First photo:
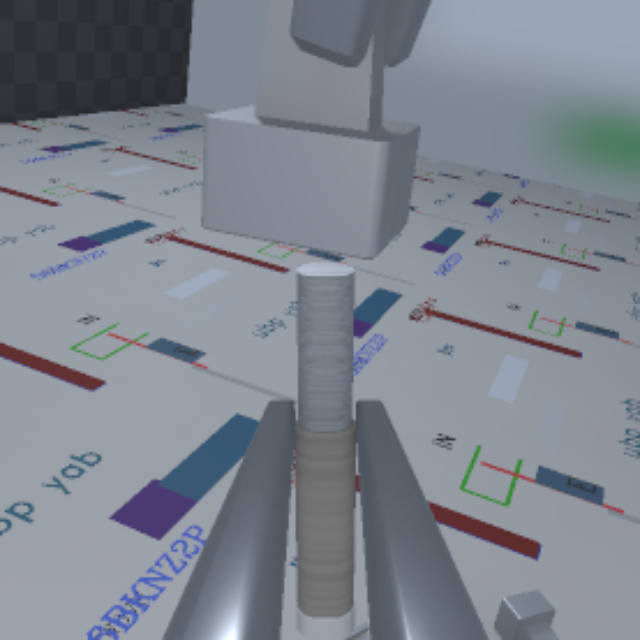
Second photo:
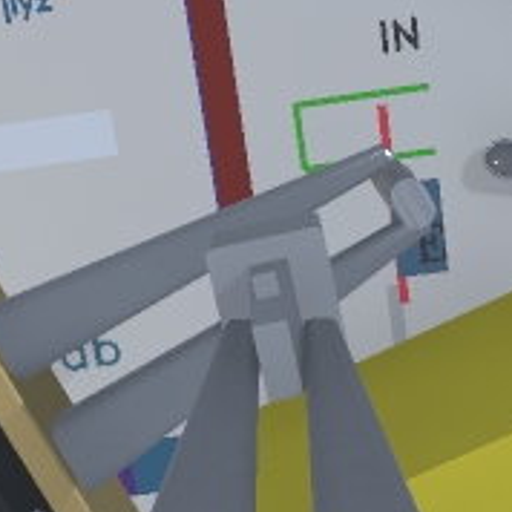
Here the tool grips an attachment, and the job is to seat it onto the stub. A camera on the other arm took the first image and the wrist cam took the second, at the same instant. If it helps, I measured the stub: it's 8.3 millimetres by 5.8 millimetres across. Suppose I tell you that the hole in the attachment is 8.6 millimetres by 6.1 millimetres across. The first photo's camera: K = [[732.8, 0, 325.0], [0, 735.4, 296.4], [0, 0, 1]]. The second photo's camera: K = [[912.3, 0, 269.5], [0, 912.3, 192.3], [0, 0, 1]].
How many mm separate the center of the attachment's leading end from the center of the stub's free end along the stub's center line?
12.8 mm
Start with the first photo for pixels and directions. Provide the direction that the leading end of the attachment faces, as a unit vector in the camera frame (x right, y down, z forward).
[-0.09, 0.93, 0.36]
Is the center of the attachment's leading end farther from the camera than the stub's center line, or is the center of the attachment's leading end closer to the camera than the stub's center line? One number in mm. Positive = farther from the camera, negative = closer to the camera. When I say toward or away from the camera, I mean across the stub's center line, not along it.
-22.9
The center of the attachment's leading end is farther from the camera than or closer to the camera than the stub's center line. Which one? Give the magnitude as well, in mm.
closer, 22.9 mm
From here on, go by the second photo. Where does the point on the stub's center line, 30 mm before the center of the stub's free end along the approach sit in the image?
x=436, y=228
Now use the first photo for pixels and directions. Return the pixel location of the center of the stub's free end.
x=325, y=269
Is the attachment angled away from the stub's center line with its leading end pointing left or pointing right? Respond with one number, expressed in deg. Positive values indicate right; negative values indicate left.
-5.3
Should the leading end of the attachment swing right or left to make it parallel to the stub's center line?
right
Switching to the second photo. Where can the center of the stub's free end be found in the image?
x=413, y=203
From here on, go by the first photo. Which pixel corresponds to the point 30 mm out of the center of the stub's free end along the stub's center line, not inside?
x=325, y=47
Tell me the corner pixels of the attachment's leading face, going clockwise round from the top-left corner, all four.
x=196, y=228, x=259, y=198, x=409, y=224, x=373, y=262
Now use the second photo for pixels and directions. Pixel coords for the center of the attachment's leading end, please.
x=277, y=282
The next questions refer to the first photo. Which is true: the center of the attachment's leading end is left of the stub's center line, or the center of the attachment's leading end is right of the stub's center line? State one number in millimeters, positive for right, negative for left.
-1.9
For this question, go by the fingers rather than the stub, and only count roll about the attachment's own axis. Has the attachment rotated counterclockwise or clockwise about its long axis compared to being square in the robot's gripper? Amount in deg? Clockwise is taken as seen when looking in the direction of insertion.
counterclockwise, 11.8 degrees
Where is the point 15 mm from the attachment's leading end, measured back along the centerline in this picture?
x=322, y=81
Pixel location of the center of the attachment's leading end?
x=309, y=226
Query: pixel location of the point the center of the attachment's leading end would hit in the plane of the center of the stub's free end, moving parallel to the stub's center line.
x=310, y=336
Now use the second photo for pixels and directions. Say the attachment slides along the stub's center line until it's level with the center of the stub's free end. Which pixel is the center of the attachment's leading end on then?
x=281, y=266
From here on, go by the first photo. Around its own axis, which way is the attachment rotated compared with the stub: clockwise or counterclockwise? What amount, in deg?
clockwise, 18.2 degrees
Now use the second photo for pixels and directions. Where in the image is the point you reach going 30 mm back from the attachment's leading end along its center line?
x=277, y=352
